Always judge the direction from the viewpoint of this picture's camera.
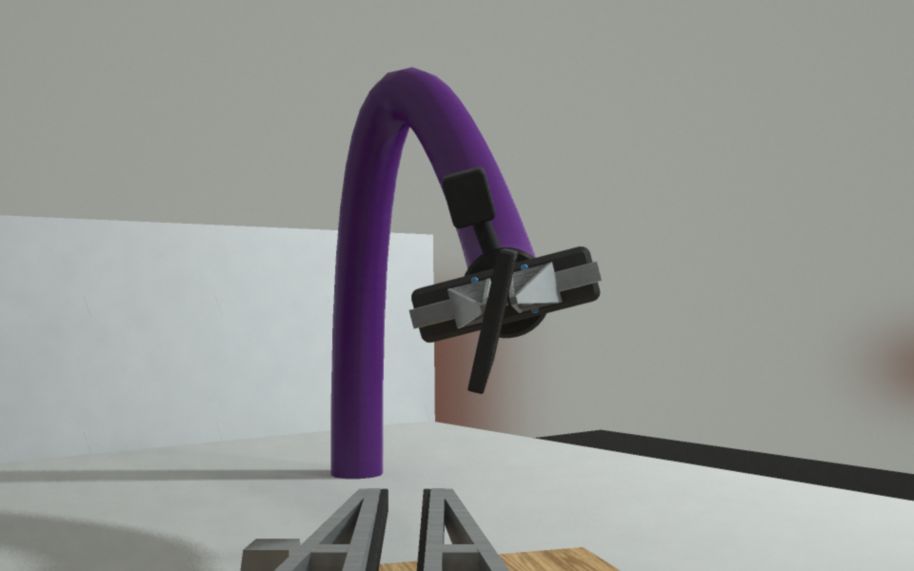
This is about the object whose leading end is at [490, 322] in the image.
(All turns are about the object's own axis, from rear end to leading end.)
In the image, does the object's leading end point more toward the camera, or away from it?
Toward

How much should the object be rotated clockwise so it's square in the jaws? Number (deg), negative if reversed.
-27
